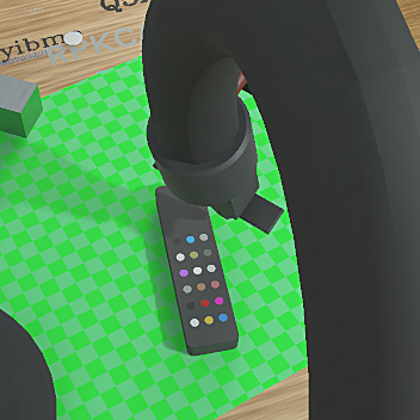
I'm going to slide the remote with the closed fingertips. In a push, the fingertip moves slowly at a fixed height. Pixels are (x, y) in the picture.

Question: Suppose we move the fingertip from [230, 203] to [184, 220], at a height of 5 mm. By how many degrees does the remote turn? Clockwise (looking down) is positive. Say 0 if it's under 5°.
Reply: -19
